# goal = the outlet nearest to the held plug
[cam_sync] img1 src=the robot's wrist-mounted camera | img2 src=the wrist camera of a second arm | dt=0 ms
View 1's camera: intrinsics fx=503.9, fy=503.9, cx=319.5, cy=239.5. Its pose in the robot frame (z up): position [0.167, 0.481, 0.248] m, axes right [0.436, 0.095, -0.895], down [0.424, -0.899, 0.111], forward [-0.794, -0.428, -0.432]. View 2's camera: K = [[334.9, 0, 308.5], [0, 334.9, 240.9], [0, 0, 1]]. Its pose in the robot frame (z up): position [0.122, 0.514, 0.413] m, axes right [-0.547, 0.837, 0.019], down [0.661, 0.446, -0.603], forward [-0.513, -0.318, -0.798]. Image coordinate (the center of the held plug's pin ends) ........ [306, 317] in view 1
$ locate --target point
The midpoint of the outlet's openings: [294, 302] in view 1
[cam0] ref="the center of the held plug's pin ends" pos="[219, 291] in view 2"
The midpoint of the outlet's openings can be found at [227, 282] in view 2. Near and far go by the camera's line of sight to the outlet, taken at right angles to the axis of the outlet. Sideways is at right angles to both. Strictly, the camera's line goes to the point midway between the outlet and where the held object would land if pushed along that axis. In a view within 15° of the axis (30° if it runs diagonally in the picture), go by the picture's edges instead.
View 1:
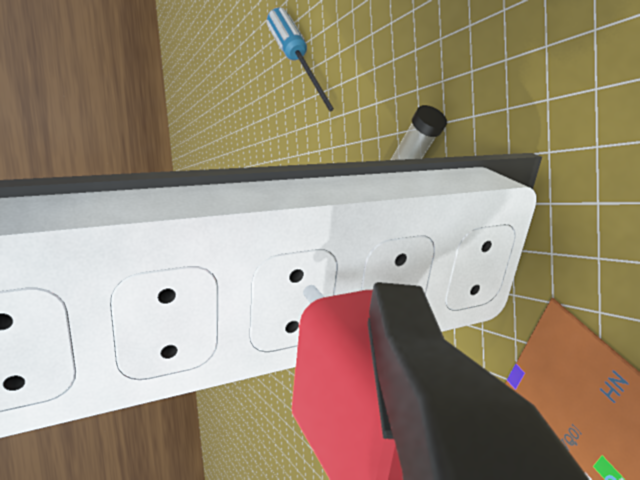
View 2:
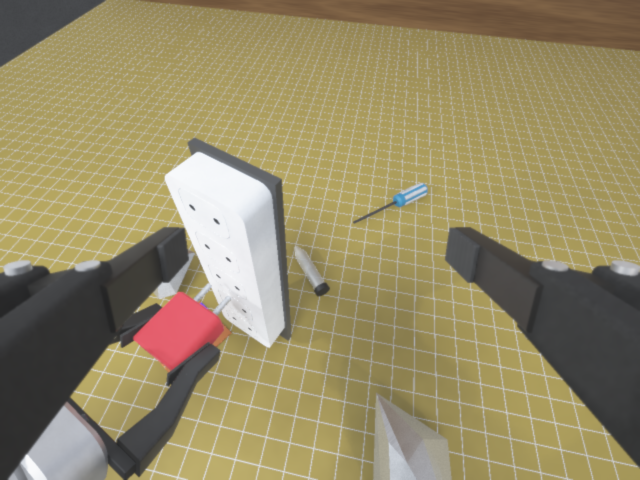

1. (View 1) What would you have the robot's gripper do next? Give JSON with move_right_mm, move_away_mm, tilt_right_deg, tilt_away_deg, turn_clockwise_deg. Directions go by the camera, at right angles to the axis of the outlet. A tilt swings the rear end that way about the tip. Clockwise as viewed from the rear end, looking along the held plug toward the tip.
{"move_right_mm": -0.1, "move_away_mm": 0.0, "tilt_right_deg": 0, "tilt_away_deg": 0, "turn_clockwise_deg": 0}
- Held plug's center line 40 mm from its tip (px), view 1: [375, 408]
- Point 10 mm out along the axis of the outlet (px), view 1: [307, 319]
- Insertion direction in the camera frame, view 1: [-0.44, -0.42, 0.79]
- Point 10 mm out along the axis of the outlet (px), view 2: [218, 291]
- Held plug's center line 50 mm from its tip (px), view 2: [169, 345]
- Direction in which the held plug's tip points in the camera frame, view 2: [0.54, -0.66, 0.51]
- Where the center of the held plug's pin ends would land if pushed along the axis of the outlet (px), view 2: [227, 282]
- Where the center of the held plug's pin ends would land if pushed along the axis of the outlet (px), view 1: [294, 301]
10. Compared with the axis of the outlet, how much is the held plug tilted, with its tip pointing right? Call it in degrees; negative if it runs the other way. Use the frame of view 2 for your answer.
0
